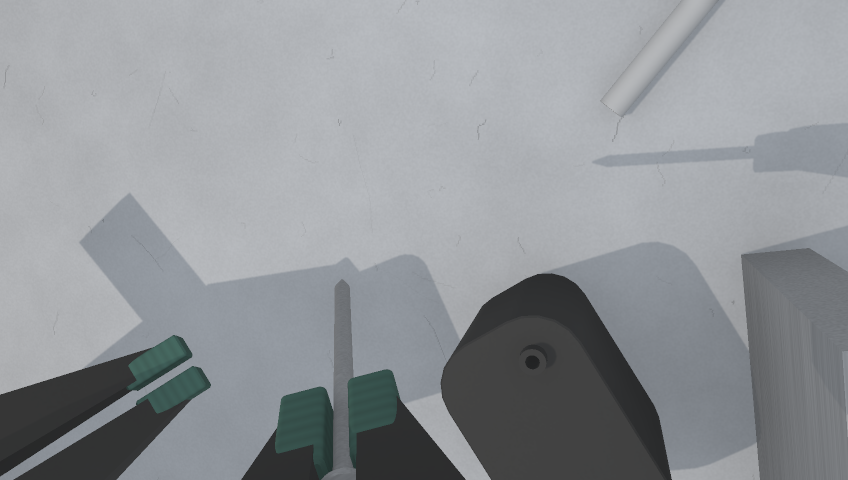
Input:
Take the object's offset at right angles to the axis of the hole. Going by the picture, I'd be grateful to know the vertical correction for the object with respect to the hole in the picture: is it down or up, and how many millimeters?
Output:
Down, 22.0 mm
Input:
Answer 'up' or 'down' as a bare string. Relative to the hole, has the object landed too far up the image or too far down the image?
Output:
up
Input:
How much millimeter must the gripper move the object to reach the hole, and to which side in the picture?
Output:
33.5 mm to the right
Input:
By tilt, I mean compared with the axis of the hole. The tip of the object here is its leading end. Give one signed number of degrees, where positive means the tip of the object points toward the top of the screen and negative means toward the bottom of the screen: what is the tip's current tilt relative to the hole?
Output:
9
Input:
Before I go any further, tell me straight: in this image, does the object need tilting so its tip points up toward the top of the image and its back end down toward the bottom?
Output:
No
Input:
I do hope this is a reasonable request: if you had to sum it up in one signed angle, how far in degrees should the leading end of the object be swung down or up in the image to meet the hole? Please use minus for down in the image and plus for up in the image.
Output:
-9°
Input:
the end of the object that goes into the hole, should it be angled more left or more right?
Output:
right
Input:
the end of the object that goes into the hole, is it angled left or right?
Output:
left
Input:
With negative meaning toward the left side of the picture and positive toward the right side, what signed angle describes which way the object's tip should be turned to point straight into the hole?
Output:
+20°
